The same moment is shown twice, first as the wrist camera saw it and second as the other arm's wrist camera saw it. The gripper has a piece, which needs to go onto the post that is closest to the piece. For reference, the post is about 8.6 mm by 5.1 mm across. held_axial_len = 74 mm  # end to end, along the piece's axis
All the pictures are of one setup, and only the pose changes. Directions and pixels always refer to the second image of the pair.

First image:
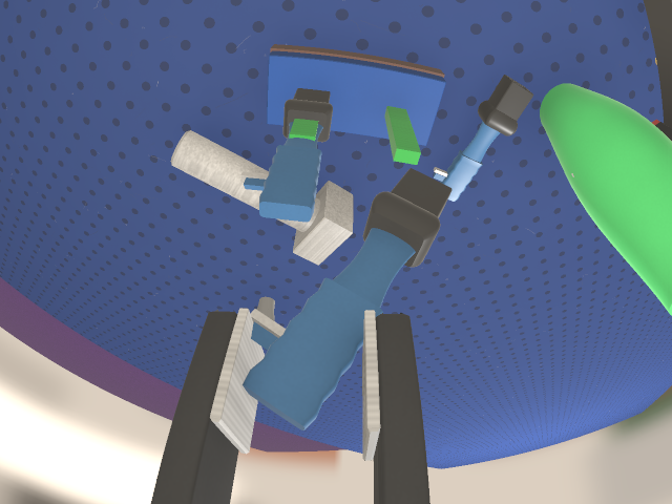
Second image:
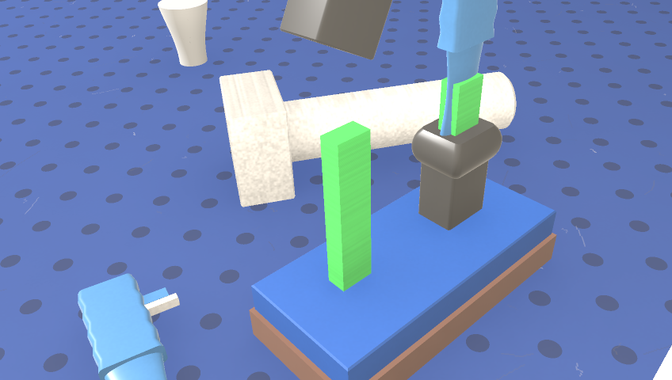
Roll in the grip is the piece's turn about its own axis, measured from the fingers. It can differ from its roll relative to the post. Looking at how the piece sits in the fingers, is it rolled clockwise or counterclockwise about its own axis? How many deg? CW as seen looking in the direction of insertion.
11.3° clockwise

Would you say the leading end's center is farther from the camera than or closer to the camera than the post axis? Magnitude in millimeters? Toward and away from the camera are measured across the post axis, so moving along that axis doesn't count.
2.3 mm closer

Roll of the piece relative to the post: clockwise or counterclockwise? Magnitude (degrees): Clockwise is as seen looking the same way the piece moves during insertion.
1.0° clockwise
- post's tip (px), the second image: (345, 132)

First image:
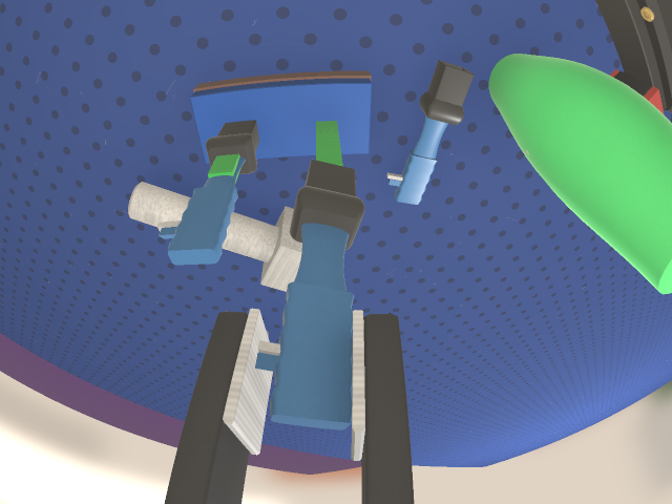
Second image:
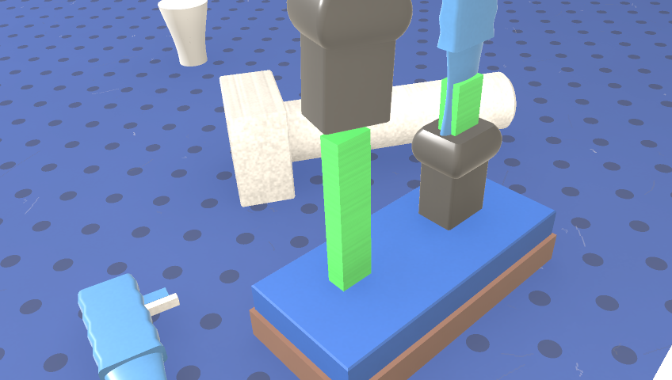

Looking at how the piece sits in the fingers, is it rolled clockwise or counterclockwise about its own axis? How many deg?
16.1° clockwise

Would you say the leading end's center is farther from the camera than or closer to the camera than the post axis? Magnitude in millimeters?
0.0 mm

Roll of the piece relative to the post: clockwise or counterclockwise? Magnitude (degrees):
14.8° clockwise
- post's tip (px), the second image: (345, 132)

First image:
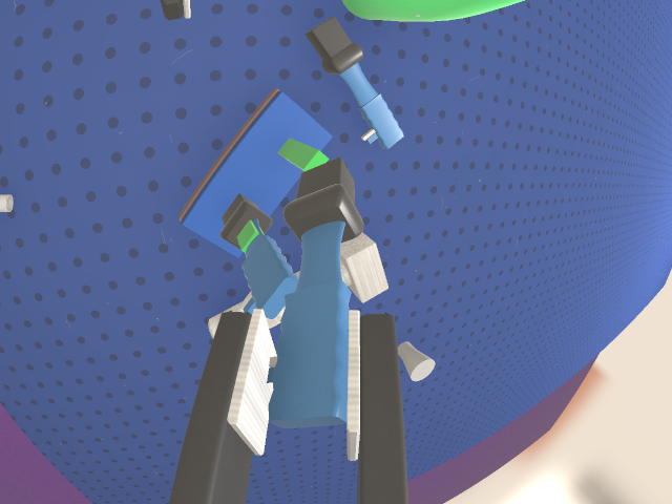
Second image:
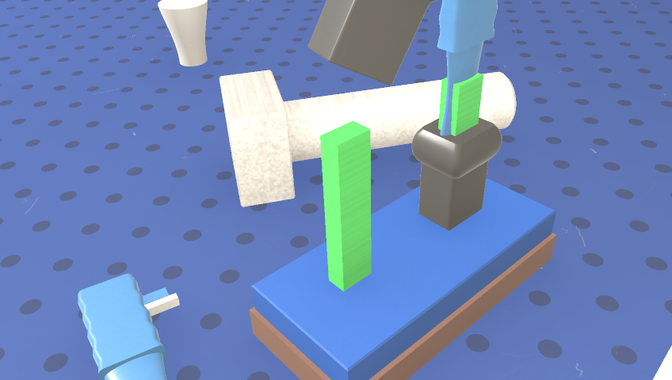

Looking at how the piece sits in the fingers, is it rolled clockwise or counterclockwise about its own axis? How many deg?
23.7° counterclockwise

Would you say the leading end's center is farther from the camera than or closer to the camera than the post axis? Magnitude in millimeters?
1.8 mm farther

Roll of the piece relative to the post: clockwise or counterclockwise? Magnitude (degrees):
18.0° clockwise
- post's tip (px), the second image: (345, 132)
